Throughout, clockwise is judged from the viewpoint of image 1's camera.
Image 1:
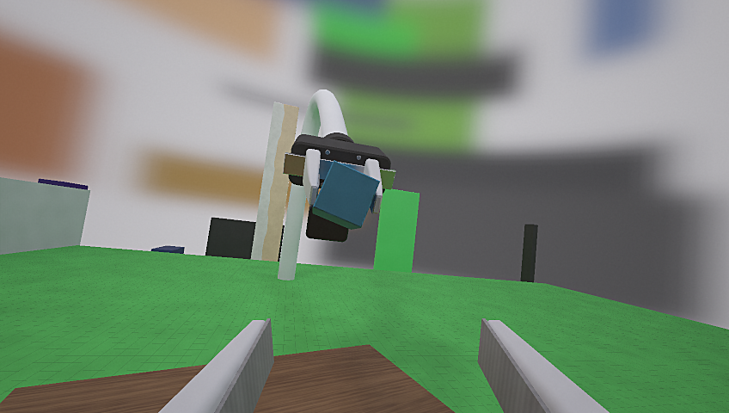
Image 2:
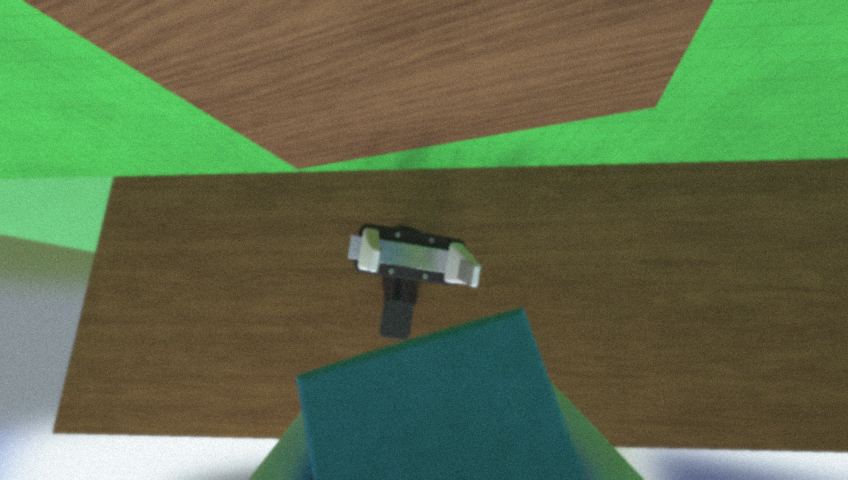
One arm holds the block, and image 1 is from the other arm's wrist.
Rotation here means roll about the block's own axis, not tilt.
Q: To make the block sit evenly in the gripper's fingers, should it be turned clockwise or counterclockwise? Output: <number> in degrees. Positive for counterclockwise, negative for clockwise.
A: +16
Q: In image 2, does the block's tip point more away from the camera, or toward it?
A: away
